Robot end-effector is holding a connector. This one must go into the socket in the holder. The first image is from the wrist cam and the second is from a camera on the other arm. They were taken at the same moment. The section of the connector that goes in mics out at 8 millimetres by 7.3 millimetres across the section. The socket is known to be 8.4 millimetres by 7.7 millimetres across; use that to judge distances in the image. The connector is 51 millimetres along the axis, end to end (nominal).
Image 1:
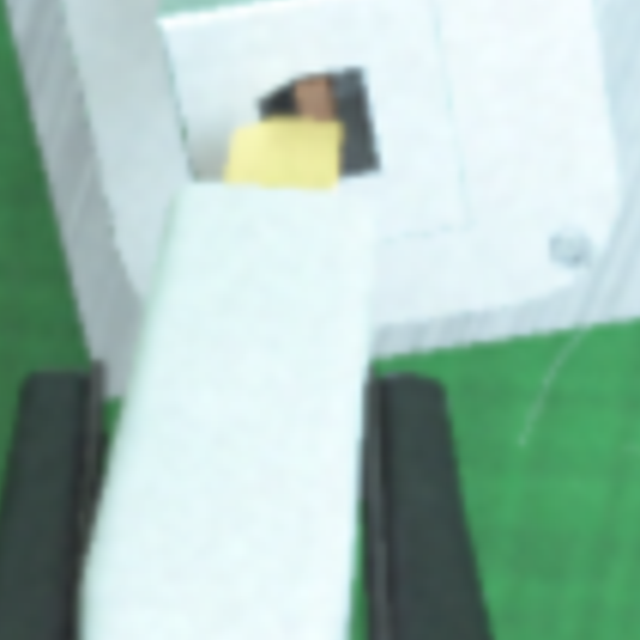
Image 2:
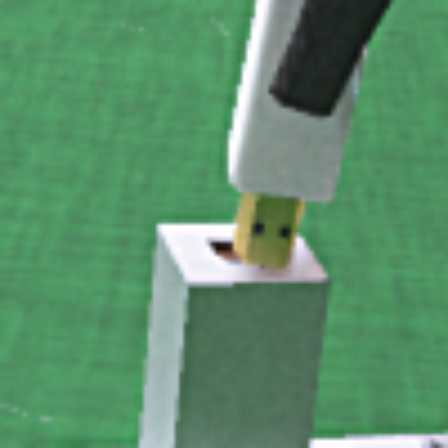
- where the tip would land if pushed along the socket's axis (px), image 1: (286, 160)

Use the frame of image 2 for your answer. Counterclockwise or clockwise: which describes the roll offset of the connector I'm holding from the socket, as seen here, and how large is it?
Clockwise, 12°.

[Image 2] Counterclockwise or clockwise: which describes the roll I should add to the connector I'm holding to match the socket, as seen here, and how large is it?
Counterclockwise, 12°.
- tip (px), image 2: (262, 253)
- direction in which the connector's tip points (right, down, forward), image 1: [0.10, -0.41, 0.91]
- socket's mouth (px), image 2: (242, 250)

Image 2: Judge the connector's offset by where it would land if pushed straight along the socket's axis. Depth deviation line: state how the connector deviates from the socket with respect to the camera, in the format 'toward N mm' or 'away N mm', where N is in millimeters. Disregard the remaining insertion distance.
toward 1.9 mm

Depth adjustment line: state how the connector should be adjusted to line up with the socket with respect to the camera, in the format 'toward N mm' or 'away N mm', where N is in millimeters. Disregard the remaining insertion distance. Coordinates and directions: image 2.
away 1.9 mm
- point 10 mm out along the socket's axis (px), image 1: (322, 203)
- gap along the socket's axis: 0.7 mm

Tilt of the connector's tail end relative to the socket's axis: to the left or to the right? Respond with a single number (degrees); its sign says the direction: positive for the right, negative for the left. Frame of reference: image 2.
+5

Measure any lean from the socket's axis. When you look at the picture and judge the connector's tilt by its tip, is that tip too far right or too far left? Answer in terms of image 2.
The tip is too far left.

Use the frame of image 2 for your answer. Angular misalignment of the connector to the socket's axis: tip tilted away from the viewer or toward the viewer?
away

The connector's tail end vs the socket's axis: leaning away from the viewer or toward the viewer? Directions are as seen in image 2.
toward

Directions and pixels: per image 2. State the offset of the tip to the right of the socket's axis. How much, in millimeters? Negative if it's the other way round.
+2.8
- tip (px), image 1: (286, 165)
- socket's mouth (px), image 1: (318, 128)
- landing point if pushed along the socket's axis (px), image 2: (261, 257)
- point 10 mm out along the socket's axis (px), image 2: (248, 183)
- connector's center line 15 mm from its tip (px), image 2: (283, 156)
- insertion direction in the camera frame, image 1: [0.01, -0.33, 0.94]
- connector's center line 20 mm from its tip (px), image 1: (258, 352)
